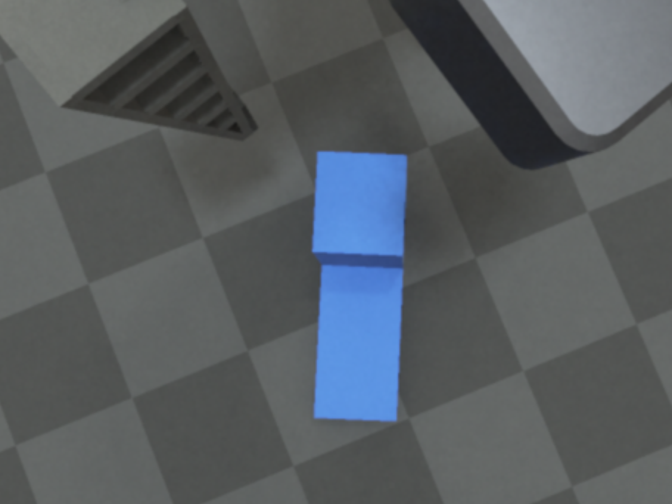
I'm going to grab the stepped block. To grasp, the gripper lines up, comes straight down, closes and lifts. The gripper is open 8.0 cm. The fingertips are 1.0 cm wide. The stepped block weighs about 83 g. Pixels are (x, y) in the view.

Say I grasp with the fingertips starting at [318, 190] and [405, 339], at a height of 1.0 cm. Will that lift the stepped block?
No.
